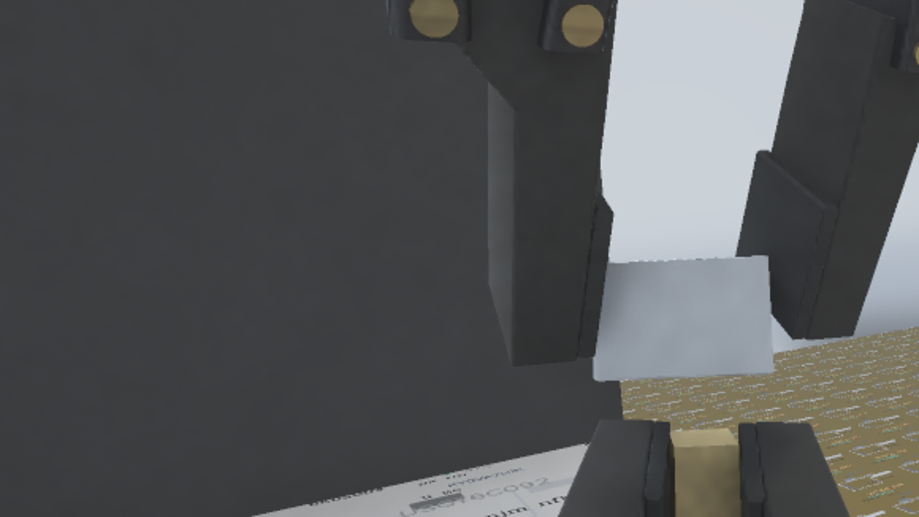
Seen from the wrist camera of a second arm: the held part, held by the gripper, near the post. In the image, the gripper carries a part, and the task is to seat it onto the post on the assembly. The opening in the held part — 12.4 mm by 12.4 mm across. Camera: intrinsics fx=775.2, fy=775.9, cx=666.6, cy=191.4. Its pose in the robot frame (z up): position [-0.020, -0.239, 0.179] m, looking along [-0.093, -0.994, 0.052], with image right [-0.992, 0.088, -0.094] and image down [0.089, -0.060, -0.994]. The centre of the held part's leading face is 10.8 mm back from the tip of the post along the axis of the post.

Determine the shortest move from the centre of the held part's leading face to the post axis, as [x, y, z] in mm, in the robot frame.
[-2.7, -0.1, -0.2]
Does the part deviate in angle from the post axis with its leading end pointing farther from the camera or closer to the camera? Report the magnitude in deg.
1.8° closer
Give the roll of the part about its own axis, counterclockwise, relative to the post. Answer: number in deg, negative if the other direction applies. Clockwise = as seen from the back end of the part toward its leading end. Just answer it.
-5.6
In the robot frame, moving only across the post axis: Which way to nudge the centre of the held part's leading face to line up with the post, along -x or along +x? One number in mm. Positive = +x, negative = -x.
-2.7
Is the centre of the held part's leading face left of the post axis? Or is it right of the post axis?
Left
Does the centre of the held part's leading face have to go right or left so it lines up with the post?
Right
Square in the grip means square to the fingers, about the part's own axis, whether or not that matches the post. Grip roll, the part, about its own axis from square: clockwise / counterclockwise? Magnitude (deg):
22.0° clockwise
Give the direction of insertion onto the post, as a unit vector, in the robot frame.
[0.07, -0.01, -1.00]
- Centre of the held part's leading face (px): (683, 365)
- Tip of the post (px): (702, 437)
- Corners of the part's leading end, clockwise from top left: (608, 358), (756, 352), (775, 374), (592, 381)
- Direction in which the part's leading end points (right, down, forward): [0.04, 1.00, -0.08]
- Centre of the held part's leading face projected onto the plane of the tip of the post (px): (684, 438)
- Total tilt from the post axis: 2.1°
